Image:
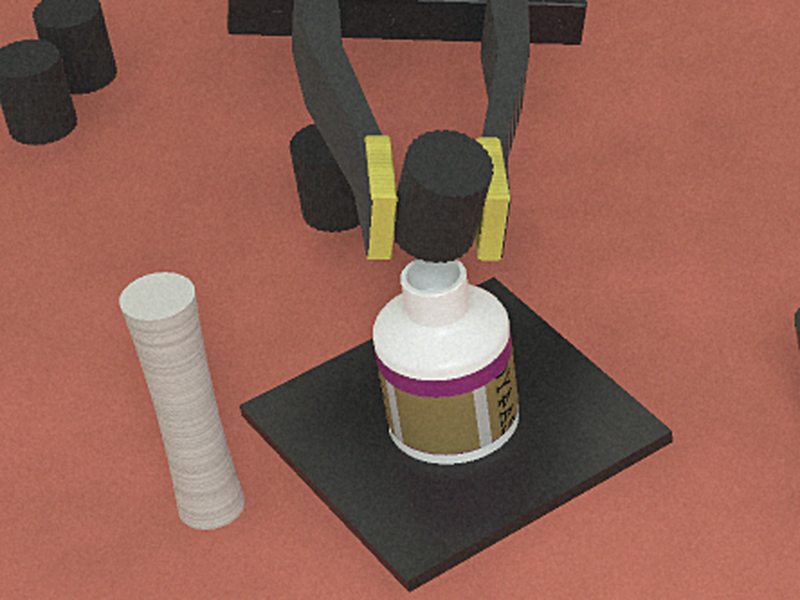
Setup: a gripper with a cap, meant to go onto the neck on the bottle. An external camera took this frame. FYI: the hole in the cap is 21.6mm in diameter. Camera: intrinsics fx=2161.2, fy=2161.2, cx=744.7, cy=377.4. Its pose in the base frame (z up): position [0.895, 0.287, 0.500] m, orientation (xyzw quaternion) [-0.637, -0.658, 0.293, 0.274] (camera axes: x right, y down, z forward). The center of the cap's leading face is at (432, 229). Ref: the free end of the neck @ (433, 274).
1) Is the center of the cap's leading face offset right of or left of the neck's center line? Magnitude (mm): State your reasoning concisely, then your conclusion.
Leading end at (432, 229), neck at (433, 274)
Gap along the axis ≈ 14.9 mm
Pushed straight on, it lands at (437, 266)
Its miss has a component of 5.6 px right
Scale that way ≈ 3.22 px/mm
Offset = 5.6 / 3.22 = 1.7 mm
Final answer: right, 1.7 mm
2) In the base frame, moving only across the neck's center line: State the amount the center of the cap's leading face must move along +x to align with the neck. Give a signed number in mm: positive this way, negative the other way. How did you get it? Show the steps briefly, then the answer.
Move right ≈ -1.7 mm, along [-0.23, 0.97, 0.00]
Move farther from the camera ≈ -3.7 mm, along [-0.97, -0.23, 0.00]
x: -1.7 × -0.23 + -3.7 × -0.97 = 4.0 mm
Final answer: 4.0
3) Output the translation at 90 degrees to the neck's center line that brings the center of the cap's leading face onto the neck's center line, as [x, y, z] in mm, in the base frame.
[4.0, -0.8, 0.0]
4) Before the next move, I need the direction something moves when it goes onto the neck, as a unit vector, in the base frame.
[0.00, 0.00, -1.00]
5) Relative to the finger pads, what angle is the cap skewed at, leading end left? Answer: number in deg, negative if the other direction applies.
4
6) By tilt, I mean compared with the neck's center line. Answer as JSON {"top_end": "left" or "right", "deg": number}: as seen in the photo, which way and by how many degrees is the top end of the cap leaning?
{"top_end": "right", "deg": 14}
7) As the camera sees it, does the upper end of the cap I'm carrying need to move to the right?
No
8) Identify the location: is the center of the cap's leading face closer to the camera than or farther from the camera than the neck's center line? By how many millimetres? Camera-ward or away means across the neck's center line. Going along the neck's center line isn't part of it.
farther, 3.7 mm
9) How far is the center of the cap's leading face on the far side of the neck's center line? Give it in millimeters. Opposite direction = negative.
3.7
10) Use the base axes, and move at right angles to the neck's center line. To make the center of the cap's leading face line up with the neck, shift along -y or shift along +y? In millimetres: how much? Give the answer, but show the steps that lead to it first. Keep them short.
Move right ≈ -1.7 mm, along [-0.23, 0.97, 0.00]
Move farther from the camera ≈ -3.7 mm, along [-0.97, -0.23, 0.00]
y: -1.7 × 0.97 + -3.7 × -0.23 = -0.8 mm
Final answer: -y, 0.8 mm
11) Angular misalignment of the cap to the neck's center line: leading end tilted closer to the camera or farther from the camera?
farther
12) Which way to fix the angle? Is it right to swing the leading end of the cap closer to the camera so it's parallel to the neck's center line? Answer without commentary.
yes
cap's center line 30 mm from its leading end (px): (448, 166)
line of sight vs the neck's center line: 51 degrees
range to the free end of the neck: 68.4 cm
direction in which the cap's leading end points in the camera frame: [-0.28, 0.57, 0.77]
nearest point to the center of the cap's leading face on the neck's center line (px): (427, 237)
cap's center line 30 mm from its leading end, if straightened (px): (421, 151)
